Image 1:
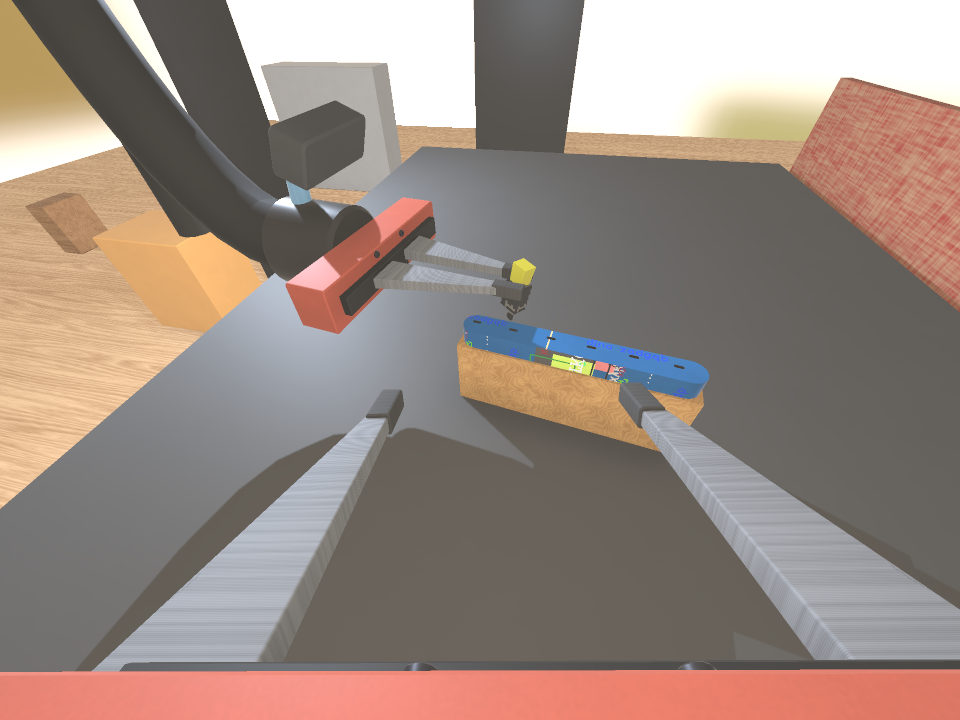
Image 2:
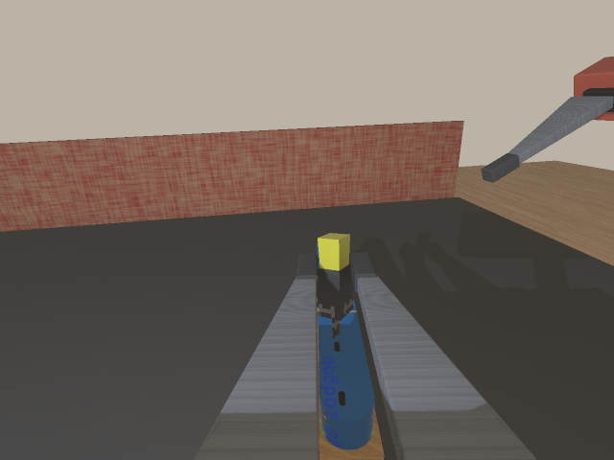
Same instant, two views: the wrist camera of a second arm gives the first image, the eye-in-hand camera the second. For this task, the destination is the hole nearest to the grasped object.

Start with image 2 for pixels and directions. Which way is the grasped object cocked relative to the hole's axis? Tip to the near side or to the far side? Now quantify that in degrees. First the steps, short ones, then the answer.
If it were straight, the grasped object would be seen about 51° from end-on
It's seen about 61° from end-on
Its upper end leans 61 - 51 = 10° to the far side, so its tip points to the near side
=> Near side, 10°
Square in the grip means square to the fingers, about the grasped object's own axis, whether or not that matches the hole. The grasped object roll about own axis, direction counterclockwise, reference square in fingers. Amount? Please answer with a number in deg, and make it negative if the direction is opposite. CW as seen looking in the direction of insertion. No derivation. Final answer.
-29
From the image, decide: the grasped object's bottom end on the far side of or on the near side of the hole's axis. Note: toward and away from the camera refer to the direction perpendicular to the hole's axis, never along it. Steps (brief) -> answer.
Image 2: tip at [336, 335], hole at [337, 346]
Image 1: tip at [509, 318], hole at [513, 329]
Let g be the gap along the axis, d the offset away from image 2's camera, and s the offset to the right in image 2
s ≈ -0.3 mm
In image 2 it looks 4.7 mm out along the axis: 0.76 g + 0.65 d = 4.7
In image 1 it looks -3.6 mm across the axis (right is positive): 0.96 d - 0.3 s = -3.6
Solving: g = 9.5 mm, d = -3.8 mm
=> Near side
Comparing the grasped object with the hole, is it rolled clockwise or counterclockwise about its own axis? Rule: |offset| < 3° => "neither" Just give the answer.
Clockwise
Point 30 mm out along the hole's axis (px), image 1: [515, 296]
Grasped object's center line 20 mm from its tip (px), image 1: [515, 296]
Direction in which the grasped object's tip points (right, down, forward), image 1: [-0.16, 0.66, 0.73]
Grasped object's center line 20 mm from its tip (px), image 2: [335, 293]
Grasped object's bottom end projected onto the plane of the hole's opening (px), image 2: [336, 352]
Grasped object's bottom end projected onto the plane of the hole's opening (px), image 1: [508, 328]
